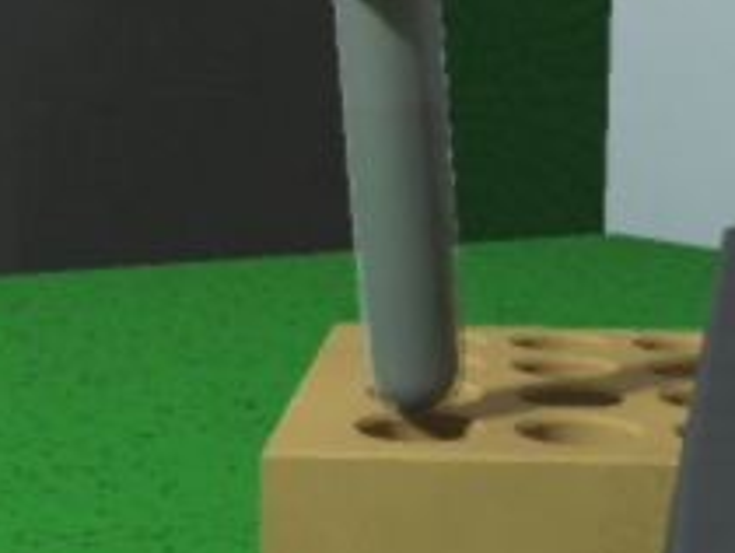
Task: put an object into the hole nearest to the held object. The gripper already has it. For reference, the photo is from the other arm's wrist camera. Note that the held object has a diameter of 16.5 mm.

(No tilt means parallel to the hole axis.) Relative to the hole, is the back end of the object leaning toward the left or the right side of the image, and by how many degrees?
Toward the left side, 5 degrees
